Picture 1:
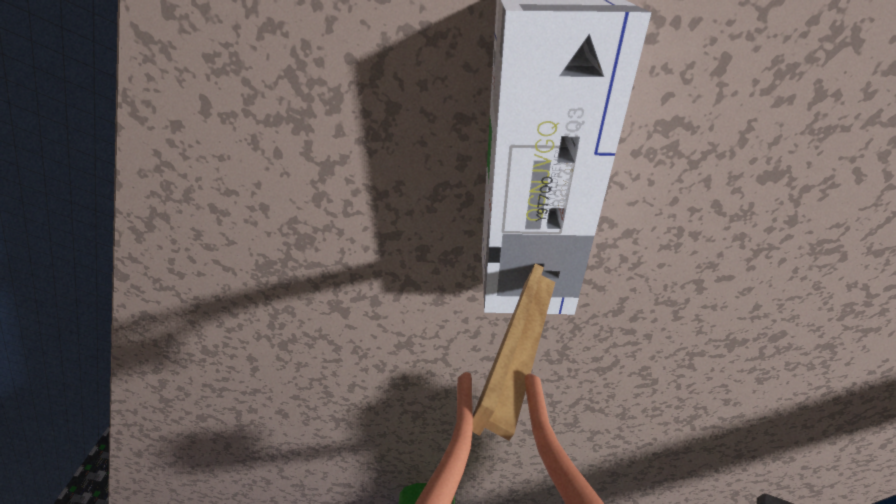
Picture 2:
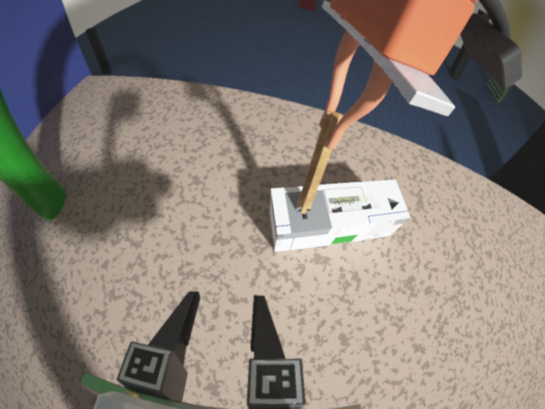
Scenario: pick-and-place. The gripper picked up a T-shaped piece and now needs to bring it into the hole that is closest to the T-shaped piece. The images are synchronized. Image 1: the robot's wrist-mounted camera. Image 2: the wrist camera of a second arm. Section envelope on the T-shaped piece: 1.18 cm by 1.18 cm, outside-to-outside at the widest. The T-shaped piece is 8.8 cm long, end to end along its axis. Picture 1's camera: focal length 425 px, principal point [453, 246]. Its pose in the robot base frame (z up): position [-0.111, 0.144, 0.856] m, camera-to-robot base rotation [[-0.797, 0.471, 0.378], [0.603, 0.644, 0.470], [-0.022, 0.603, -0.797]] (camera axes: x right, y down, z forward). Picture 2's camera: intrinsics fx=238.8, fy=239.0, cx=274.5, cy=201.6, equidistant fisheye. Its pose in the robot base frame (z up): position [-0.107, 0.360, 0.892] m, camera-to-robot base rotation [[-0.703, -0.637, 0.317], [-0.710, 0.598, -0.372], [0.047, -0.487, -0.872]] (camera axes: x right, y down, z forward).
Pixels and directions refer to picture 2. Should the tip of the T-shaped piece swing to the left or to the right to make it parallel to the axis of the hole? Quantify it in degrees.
Right, 1°

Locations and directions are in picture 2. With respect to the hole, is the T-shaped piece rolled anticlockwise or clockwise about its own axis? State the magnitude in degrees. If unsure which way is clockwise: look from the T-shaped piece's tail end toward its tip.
Clockwise, 17°

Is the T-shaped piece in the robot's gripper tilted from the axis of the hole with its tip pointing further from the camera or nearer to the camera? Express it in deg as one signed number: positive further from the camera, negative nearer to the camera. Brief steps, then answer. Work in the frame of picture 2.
Tip at [303, 209]
50 mm back along its center line: [320, 160]
If it were straight, that would be at [314, 175]
The difference has a component of 19.4 px further from the camera
At about 1.07 px/mm, that's 19.4 / 1.07 = 18.1 mm
Its tail end leans asin(18.1 / 50) = 21° that way, so its tip points nearer to the camera
Final answer: -21

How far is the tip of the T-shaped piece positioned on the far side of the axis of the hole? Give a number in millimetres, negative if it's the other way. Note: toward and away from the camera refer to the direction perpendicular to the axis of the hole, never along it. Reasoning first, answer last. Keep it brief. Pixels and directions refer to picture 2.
Picture 2: tip at [303, 209], hole at [304, 212]
Picture 1: tip at [541, 279], hole at [545, 274]
Let g be the gap along the axis, d the offset away from picture 2's camera, and s the offset to the right in picture 2
s ≈ -1.5 mm
In picture 2 it looks 2.6 mm out along the axis: 0.47 g + 0.88 d + 0.01 s = 2.6
In picture 1 it looks 1.8 mm out along the axis: 0.67 g - 0.52 d - 0.53 s = 1.8
Solving: g = 2.7 mm, d = 1.5 mm
Final answer: 1.5
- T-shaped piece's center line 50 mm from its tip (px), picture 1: [519, 345]
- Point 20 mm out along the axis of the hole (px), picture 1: [552, 305]
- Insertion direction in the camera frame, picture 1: [0.02, -0.60, 0.80]
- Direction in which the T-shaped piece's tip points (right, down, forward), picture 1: [0.33, -0.41, 0.85]
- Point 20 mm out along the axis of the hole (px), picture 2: [307, 201]
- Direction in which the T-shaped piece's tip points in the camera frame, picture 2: [-0.18, 0.74, 0.64]
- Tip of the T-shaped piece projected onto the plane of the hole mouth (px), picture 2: [302, 210]
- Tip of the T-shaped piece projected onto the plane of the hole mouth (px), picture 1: [541, 275]

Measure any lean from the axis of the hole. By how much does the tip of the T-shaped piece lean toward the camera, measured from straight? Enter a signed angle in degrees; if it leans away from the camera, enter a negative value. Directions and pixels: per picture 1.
-16°

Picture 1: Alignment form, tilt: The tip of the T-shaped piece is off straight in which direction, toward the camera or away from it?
The tip is off straight by 16° away from the camera.
